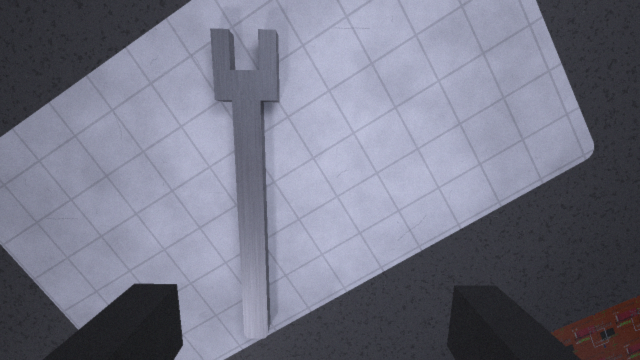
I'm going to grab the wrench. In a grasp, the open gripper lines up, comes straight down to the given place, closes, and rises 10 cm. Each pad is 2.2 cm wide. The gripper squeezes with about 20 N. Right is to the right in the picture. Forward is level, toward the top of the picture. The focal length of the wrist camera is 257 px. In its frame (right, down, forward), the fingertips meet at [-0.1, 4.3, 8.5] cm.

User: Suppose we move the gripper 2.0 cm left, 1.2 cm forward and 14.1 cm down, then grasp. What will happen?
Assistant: A finger hits the wrench on the way in.

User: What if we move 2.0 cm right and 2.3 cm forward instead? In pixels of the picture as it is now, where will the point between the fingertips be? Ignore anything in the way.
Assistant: [378, 245]
